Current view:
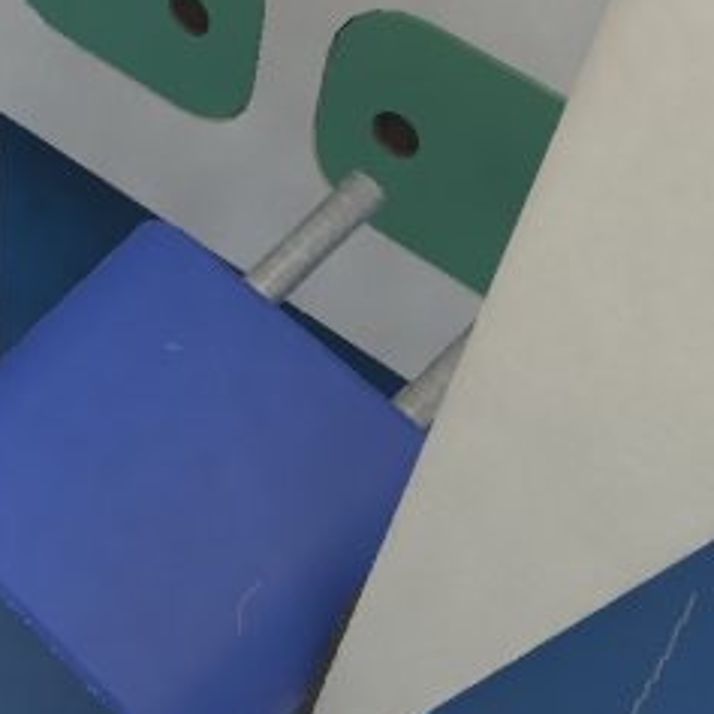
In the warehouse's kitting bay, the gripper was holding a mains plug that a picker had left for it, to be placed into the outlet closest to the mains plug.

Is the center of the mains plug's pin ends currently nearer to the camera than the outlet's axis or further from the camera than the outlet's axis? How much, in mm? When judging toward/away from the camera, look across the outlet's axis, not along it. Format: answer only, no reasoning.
nearer, 3.3 mm
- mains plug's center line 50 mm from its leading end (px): (69, 606)

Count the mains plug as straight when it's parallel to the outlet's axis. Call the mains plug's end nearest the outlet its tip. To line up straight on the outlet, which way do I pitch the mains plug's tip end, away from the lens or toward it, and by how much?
Away from the lens, 15°

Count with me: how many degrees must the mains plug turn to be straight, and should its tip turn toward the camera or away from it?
15 degrees, away from the camera.
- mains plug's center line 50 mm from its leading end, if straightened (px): (104, 606)
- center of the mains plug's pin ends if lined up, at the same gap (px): (415, 243)

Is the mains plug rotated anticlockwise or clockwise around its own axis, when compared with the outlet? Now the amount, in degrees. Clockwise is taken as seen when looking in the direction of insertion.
0°
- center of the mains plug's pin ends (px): (447, 241)
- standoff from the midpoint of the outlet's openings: 10.0 mm
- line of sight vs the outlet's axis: 50°

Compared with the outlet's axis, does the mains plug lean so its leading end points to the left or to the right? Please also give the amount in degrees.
right, 3°

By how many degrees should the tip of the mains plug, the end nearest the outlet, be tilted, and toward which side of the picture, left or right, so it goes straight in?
3° to the left
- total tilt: 15°
